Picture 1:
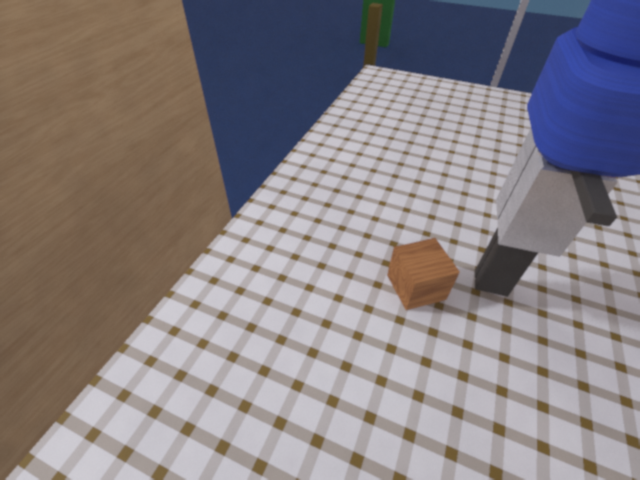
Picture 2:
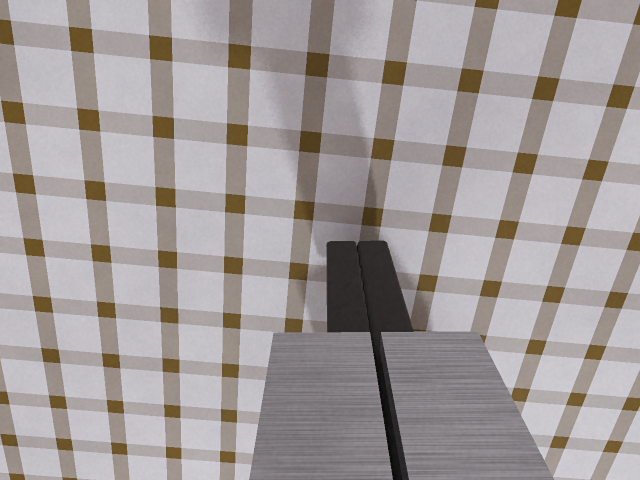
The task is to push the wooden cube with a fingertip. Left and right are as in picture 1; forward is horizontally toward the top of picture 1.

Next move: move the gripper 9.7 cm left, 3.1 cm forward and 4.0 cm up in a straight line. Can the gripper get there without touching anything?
No.
